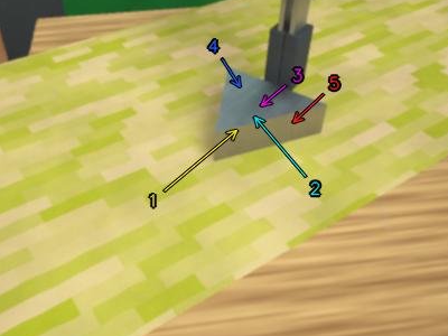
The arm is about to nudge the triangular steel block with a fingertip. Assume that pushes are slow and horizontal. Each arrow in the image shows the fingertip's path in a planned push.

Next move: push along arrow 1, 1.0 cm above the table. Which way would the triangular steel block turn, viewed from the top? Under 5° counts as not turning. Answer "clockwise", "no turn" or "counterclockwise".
no turn
